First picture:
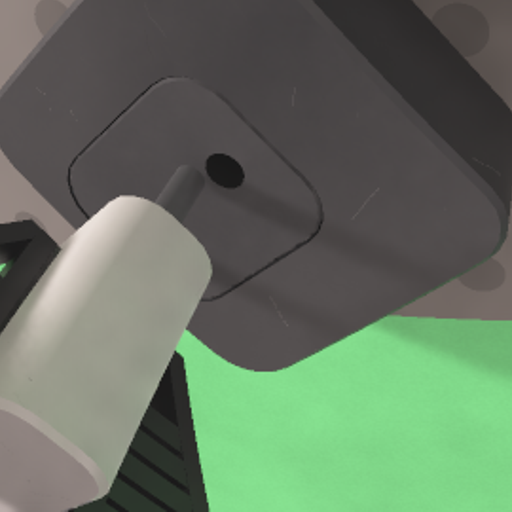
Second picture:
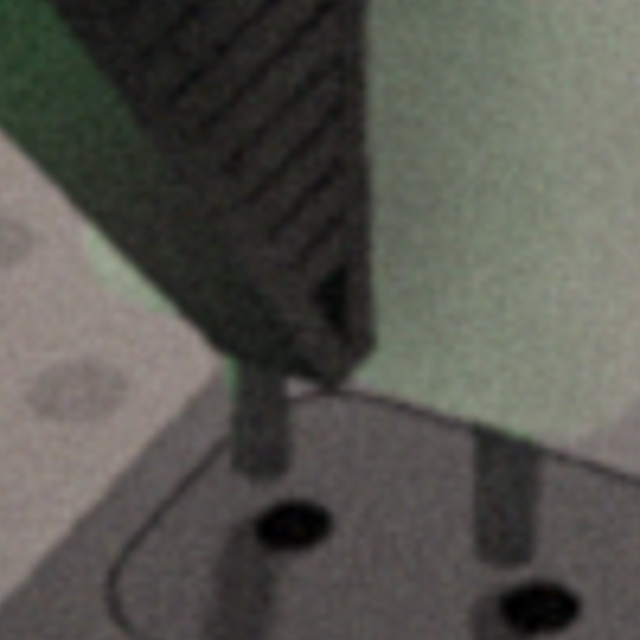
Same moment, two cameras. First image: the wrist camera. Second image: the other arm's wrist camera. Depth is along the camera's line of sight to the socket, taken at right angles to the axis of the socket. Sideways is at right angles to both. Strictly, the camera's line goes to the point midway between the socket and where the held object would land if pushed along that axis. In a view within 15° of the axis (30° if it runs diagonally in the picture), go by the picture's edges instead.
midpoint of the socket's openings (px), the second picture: (414, 566)
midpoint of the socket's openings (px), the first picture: (186, 201)
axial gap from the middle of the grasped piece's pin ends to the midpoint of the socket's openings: 2 mm
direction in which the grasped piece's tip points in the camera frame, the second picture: [-0.02, 0.69, 0.73]
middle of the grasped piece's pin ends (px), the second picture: (382, 509)
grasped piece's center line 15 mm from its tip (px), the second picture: (375, 334)
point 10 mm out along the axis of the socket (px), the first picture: (157, 245)
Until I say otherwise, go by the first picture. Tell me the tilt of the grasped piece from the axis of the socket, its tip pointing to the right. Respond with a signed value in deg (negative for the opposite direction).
0
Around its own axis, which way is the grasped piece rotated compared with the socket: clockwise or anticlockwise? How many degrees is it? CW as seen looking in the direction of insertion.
0 degrees
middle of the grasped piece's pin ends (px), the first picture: (154, 206)
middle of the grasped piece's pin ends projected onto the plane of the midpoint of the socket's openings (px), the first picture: (158, 199)
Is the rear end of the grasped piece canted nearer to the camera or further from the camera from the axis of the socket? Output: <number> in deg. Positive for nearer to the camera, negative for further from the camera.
1
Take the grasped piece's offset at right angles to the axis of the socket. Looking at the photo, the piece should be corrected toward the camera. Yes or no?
Yes
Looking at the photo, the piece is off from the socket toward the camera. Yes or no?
No
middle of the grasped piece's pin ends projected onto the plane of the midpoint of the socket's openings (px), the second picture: (384, 528)
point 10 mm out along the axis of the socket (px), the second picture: (407, 452)
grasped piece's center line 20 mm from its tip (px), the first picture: (93, 300)
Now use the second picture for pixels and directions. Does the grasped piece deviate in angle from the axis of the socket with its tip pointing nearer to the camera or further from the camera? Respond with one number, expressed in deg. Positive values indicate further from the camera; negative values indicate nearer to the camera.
1
